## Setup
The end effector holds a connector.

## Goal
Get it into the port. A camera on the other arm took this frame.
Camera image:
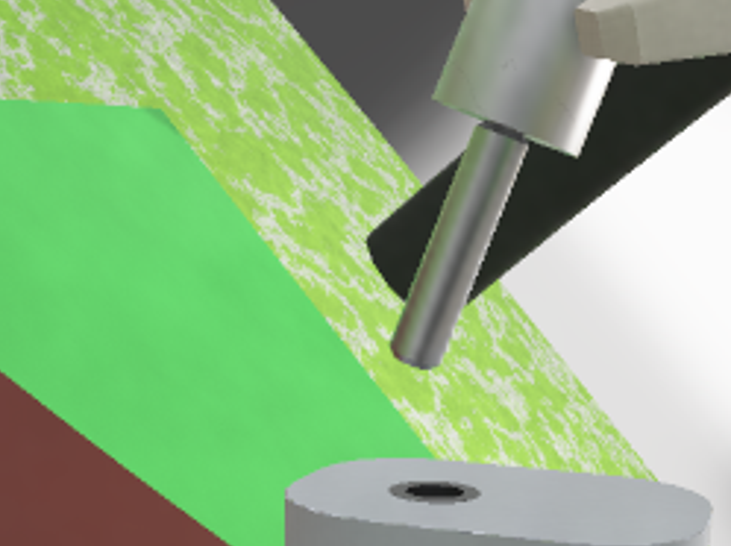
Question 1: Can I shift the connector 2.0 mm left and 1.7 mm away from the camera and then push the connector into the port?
Not yet. That move goes the wrong way. Tilt the connector's rear end 19° left and 5° away from the camera, pivoting on its tip. Move the connector 2.0 mm right and 1.7 mm away from the camera. Then slide it straight in.
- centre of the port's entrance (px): [434, 491]
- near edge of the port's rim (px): [434, 498]
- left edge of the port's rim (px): [405, 490]
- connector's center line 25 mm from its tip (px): [541, 36]
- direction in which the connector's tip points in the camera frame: [-0.37, 0.91, 0.19]
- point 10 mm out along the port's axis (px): [439, 359]
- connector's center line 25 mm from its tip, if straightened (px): [426, 15]
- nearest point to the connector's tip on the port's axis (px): [439, 360]
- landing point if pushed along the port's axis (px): [407, 496]
